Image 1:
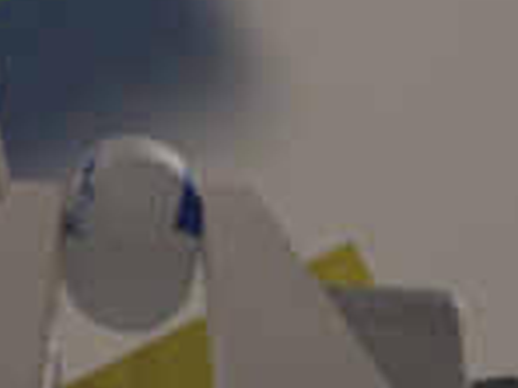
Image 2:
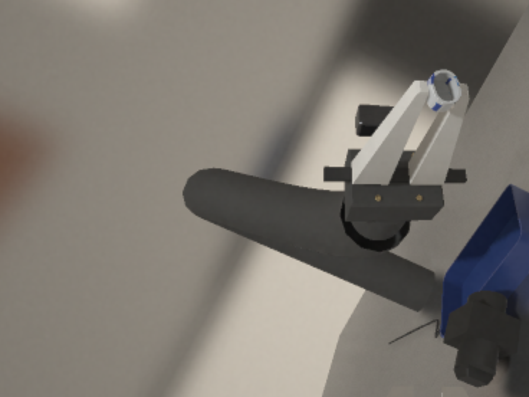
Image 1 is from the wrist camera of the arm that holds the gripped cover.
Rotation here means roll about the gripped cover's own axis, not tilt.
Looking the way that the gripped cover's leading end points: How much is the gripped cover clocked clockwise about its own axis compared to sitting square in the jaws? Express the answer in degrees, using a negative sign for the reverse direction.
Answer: +16
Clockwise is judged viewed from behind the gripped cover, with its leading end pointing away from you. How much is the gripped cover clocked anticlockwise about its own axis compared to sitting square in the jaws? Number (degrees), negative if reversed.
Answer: -16
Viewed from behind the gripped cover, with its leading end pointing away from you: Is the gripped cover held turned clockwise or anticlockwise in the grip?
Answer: Clockwise
